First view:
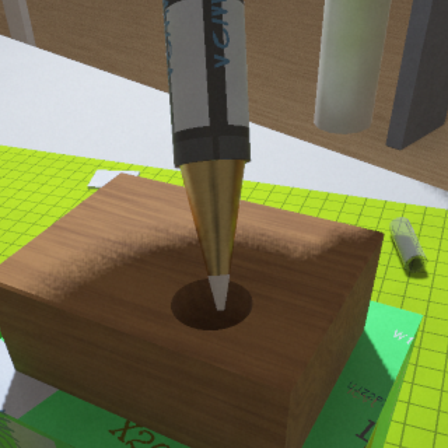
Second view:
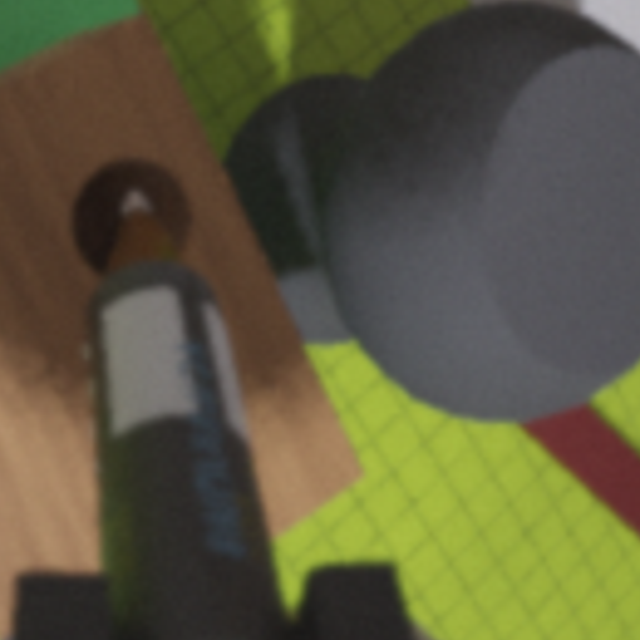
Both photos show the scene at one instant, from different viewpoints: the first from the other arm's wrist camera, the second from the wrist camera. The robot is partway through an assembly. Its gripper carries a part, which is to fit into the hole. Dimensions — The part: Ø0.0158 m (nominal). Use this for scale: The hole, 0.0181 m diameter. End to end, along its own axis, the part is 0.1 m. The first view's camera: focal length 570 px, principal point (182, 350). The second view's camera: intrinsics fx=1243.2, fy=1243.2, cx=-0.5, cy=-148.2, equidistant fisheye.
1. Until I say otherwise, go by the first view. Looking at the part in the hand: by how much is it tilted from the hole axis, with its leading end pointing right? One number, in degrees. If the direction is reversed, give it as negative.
2

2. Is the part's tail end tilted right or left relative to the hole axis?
Left

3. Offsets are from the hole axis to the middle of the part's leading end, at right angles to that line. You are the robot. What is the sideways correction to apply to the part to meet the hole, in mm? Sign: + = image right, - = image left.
-2 mm

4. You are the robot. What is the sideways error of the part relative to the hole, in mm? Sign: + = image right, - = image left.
+2 mm

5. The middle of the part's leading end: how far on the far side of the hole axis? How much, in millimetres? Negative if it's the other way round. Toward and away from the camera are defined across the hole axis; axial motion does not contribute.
-3

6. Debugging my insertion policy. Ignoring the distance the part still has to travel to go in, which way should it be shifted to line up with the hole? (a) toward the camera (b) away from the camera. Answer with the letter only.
b

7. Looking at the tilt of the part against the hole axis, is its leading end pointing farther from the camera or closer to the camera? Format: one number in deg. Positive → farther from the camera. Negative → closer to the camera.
-32
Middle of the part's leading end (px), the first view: (220, 309)
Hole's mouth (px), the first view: (211, 303)
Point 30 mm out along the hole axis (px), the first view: (207, 176)
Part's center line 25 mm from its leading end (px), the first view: (213, 190)
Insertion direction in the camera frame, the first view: [0.06, 0.72, 0.69]
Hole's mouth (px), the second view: (132, 221)
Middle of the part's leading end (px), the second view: (134, 196)
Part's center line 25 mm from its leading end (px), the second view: (148, 292)
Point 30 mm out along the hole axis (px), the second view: (228, 229)
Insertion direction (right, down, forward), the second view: [-0.28, 0.24, 0.93]
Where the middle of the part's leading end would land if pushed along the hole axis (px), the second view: (132, 195)
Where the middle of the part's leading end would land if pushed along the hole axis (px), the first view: (220, 311)
